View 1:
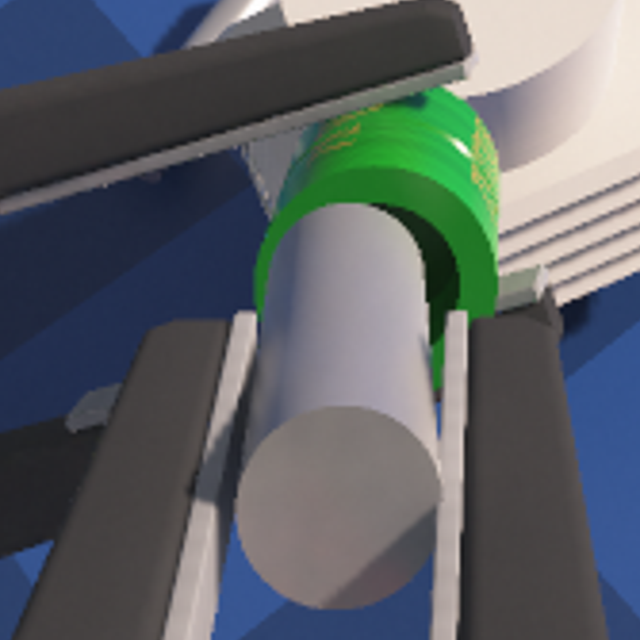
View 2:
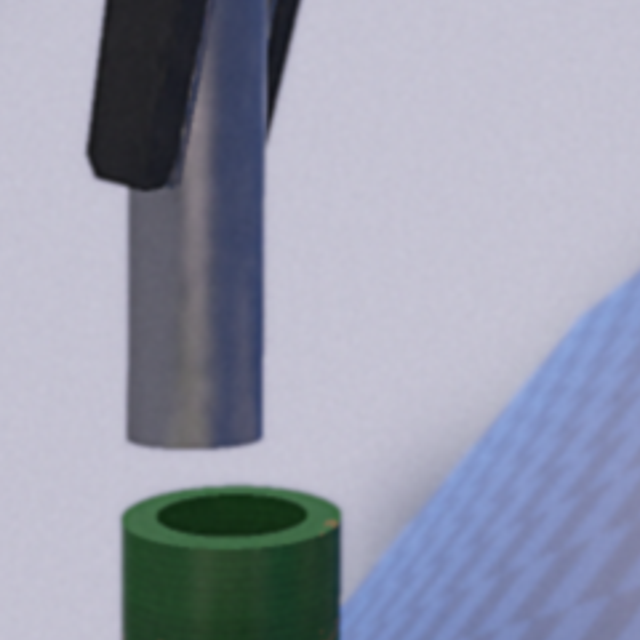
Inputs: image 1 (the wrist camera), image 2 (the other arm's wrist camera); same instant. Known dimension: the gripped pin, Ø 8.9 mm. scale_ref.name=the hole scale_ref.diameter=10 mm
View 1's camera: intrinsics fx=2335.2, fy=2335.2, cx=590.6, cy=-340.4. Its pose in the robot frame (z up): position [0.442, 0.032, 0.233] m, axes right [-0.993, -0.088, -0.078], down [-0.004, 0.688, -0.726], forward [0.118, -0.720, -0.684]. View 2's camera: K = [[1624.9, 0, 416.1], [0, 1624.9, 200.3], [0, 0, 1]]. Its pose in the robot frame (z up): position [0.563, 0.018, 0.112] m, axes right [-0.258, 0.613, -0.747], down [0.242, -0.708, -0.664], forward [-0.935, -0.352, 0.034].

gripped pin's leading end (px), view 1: x=346, y=279
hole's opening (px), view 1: x=376, y=285
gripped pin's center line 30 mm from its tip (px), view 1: x=341, y=475
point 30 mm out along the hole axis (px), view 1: x=340, y=488
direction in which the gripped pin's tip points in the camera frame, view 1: [-0.10, -0.03, 1.00]
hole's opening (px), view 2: x=232, y=514
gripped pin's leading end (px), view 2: x=195, y=438
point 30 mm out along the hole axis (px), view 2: x=235, y=56
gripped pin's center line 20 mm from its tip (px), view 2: x=197, y=129
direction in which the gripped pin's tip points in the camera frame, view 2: [-0.01, 1.00, 0.03]
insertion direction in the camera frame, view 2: [-0.02, 0.99, 0.10]
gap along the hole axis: 5.3 mm
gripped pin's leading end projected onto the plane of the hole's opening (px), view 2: x=194, y=517
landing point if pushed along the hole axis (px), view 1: x=352, y=252

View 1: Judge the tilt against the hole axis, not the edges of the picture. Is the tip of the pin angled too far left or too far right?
Too far left

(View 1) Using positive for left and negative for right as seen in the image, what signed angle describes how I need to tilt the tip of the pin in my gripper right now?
-3°

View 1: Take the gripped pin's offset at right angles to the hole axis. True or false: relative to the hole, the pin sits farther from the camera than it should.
False

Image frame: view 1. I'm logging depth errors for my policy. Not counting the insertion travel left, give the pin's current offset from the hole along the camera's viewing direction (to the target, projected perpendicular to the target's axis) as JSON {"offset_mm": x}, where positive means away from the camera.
{"offset_mm": -1.7}

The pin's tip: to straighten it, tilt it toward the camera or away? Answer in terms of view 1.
Toward, by 2°.
